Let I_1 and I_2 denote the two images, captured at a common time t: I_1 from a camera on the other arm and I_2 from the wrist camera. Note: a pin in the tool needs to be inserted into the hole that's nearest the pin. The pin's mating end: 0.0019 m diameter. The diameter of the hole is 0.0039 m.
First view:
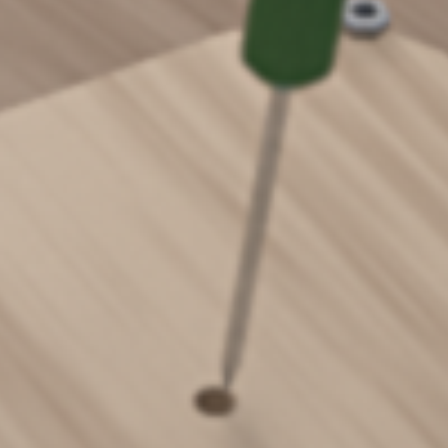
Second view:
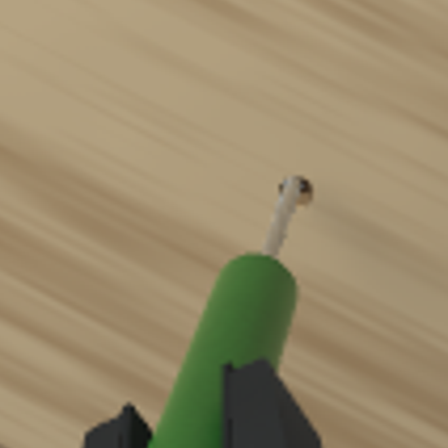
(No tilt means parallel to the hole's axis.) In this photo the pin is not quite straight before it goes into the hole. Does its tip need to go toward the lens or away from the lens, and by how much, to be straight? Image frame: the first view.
Away from the lens, 2°

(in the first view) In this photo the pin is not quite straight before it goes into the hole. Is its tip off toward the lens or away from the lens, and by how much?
Toward the lens, 2°

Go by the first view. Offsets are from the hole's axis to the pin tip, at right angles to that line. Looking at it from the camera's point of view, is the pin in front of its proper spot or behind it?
behind

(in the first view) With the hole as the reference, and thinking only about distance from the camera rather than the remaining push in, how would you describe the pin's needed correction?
Closer to the camera

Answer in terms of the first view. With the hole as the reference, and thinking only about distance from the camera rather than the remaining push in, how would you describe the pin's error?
Further from the camera than the target

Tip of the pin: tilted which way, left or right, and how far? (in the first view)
3° to the left

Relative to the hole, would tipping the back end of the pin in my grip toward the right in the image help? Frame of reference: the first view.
No

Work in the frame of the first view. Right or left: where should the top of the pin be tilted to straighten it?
left

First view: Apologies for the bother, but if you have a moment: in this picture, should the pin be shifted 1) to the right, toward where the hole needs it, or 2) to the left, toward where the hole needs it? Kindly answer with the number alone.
2

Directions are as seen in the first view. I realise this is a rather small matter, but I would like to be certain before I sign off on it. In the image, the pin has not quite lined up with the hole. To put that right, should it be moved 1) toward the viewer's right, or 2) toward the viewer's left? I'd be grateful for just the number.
2
